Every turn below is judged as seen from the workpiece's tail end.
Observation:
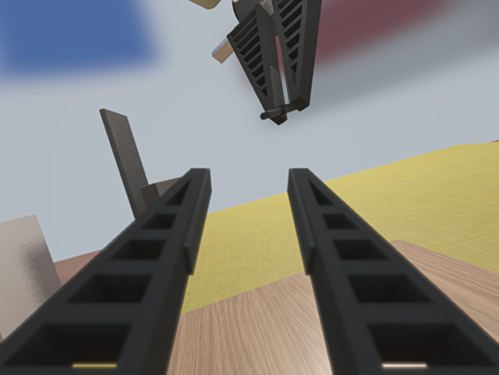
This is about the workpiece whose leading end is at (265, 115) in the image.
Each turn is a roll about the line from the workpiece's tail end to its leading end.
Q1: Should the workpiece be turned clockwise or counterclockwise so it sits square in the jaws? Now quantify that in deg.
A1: clockwise, 13°
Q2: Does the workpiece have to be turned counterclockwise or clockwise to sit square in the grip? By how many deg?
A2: clockwise, 13°
